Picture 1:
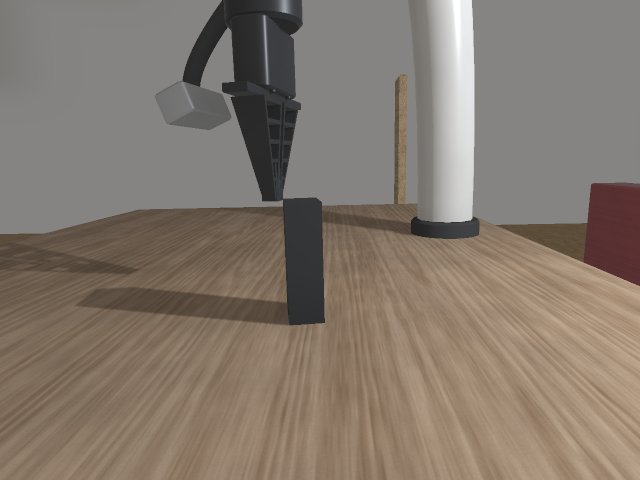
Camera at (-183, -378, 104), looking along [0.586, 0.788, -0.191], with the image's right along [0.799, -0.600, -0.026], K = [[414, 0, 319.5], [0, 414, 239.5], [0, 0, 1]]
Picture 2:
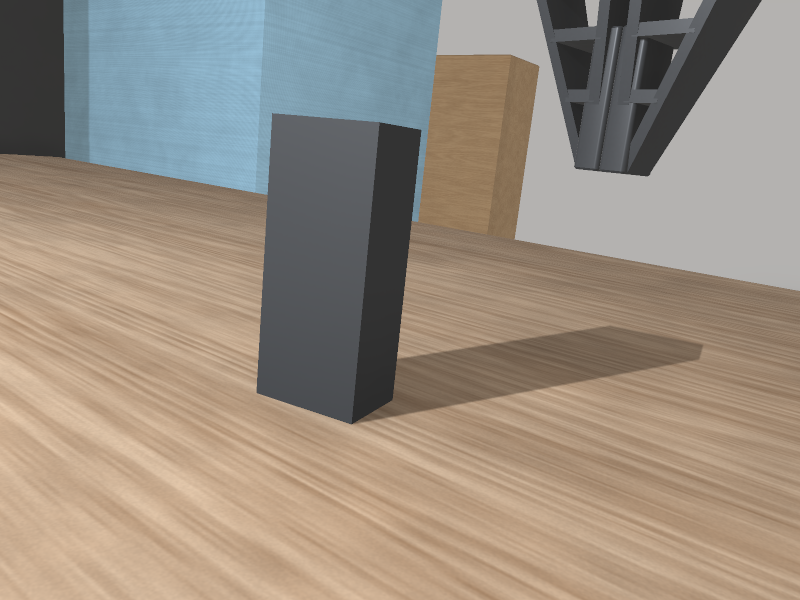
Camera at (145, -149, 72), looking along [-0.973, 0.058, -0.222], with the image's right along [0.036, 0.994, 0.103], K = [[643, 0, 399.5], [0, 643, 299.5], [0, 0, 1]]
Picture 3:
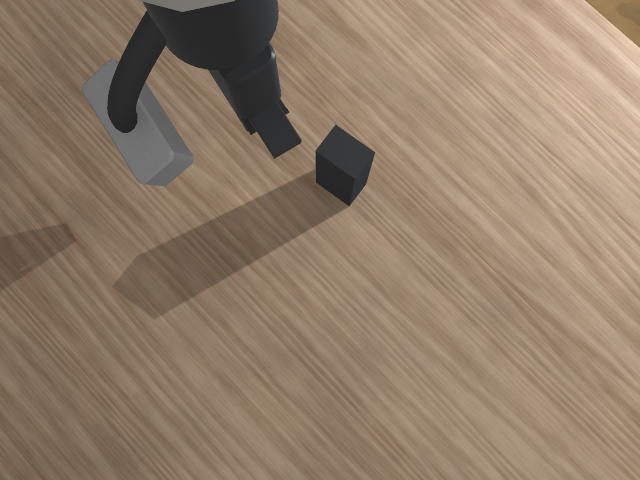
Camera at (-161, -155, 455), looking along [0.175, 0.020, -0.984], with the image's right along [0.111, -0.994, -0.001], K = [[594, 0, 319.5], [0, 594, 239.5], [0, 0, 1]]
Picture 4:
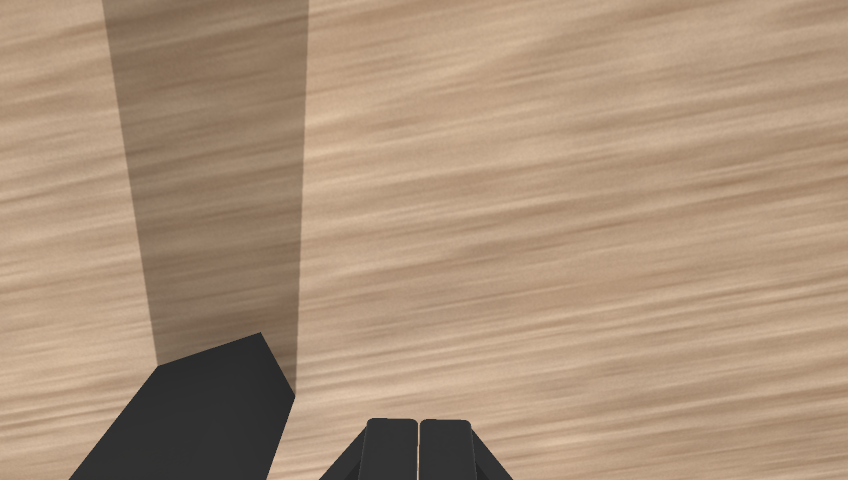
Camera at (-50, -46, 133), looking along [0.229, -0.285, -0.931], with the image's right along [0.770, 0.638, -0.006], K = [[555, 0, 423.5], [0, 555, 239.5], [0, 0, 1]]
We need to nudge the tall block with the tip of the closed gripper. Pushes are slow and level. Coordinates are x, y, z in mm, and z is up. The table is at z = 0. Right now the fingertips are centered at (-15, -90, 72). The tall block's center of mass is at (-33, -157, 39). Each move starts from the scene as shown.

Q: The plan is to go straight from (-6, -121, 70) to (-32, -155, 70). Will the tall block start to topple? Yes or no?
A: Yes

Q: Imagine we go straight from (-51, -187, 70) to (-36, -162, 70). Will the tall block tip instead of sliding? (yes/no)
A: yes

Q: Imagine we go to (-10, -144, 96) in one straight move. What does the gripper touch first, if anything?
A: Nothing
